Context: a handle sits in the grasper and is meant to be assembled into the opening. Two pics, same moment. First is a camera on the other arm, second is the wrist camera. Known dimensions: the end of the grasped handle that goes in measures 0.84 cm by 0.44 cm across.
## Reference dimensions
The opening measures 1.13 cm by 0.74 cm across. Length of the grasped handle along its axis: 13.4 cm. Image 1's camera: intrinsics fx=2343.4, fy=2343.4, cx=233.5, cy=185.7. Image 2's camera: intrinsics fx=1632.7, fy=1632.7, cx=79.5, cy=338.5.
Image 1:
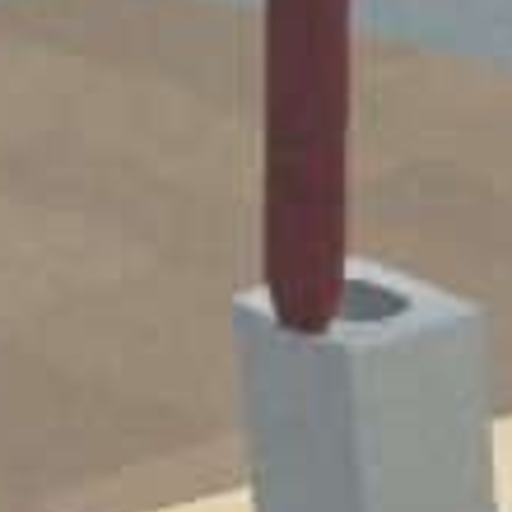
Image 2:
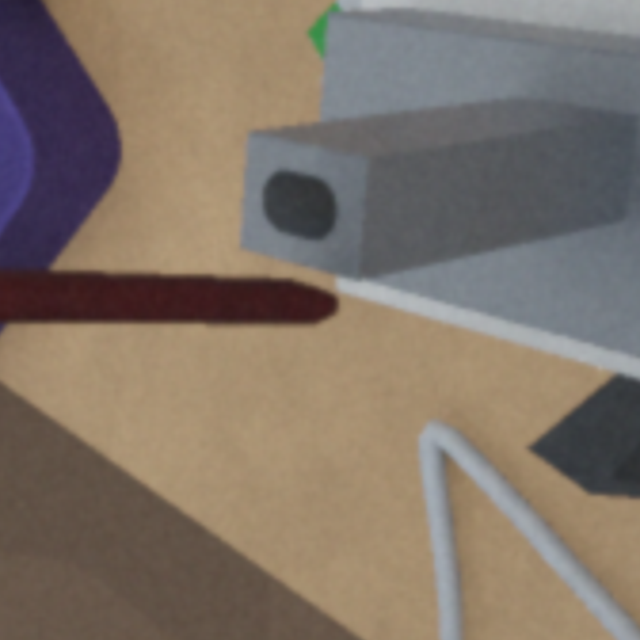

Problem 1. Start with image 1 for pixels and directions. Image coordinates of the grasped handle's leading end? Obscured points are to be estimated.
(302, 328)
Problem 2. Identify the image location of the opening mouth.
(354, 300)
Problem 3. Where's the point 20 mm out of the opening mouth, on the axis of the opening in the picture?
(335, 78)
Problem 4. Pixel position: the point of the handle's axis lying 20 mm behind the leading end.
(306, 87)
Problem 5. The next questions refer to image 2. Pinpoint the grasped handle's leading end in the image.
(323, 301)
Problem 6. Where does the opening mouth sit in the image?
(298, 205)
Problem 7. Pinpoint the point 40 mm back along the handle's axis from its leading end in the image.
(41, 295)
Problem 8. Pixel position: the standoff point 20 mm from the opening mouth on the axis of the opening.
(172, 227)
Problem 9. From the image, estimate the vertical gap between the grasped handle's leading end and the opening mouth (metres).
0.0020 m
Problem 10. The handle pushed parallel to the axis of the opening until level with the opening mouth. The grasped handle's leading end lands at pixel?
(334, 299)
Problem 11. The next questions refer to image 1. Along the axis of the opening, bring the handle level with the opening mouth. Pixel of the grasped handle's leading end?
(305, 351)
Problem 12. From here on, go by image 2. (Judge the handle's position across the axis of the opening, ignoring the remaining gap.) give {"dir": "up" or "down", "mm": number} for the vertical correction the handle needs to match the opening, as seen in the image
{"dir": "up", "mm": 11.2}
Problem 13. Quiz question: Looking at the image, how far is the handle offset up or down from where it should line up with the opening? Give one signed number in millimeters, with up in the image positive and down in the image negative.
-11.2 mm
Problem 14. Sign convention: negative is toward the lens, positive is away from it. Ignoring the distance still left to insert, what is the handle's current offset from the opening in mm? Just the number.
-2.5
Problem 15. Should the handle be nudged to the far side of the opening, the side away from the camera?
Yes
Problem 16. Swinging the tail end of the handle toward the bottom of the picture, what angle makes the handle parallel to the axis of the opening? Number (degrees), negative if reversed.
9.7
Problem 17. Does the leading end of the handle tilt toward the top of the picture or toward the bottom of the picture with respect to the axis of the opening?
down
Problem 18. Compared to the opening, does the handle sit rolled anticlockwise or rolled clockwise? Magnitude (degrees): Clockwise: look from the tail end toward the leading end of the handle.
anticlockwise, 0.7 degrees
